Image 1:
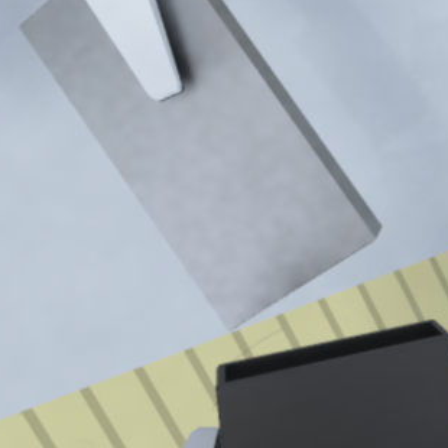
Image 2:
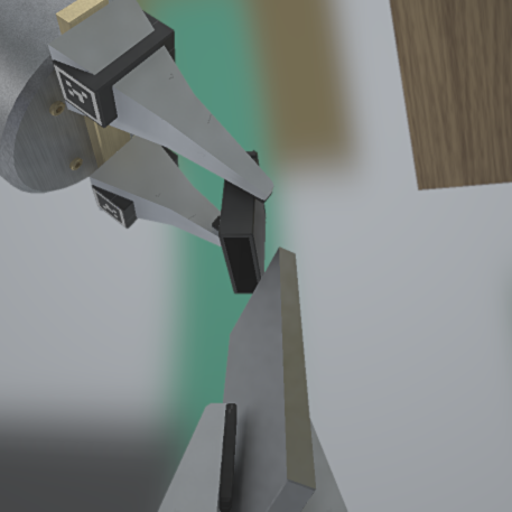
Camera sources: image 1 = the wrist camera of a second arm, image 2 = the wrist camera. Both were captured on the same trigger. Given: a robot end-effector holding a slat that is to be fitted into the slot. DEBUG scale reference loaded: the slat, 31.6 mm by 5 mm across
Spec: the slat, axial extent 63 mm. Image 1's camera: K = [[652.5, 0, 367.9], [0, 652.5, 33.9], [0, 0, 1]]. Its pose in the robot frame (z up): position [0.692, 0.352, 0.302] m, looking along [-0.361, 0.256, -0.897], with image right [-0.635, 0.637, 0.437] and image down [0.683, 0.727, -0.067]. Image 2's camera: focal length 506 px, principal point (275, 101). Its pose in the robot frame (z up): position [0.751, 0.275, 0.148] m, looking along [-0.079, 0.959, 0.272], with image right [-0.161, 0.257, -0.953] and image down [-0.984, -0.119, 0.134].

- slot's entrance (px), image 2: (242, 267)
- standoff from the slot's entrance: 9.7 mm
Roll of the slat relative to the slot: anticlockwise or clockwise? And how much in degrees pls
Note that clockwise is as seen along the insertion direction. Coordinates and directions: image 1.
30° clockwise
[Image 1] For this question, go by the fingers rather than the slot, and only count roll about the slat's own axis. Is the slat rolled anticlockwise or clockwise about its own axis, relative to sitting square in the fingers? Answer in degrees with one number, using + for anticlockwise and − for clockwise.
-25
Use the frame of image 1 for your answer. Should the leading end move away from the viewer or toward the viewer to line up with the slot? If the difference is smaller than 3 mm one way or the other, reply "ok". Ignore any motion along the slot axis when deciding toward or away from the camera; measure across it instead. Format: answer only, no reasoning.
toward
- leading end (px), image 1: (305, 280)
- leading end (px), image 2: (261, 294)
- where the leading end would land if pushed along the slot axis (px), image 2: (263, 262)
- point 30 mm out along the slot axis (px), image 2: (235, 377)
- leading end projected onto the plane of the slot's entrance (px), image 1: (311, 340)
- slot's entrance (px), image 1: (334, 349)
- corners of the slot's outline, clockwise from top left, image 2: (223, 237), (248, 237), (259, 292), (237, 292)
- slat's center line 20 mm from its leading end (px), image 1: (236, 181)
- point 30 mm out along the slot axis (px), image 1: (311, 156)
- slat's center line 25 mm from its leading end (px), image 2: (260, 364)
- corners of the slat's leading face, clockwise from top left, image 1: (241, 316), (383, 226), (376, 239), (229, 332)
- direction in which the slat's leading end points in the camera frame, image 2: [-0.01, -0.28, 0.96]
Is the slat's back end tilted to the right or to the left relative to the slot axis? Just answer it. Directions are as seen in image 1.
left
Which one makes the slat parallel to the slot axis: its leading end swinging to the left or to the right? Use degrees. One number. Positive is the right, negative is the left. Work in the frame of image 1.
-28
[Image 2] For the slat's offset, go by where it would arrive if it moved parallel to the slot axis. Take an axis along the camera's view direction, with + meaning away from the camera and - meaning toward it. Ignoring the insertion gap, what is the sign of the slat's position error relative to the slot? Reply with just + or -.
-
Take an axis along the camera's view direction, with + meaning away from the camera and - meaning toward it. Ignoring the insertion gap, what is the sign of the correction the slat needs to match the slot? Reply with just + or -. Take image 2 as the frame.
+
